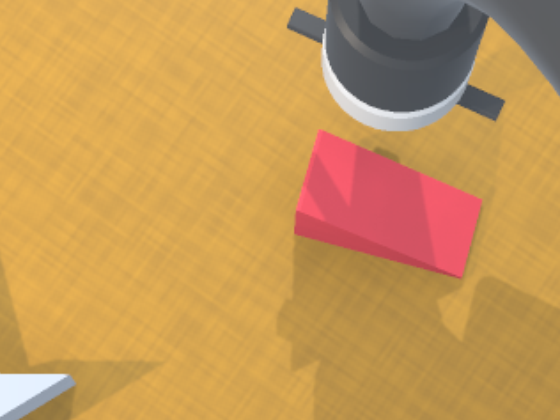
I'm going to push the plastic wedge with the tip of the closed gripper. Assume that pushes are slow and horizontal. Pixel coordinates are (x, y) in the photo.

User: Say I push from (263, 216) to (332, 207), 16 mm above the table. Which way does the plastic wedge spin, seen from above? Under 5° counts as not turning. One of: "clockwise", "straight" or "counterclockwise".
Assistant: straight
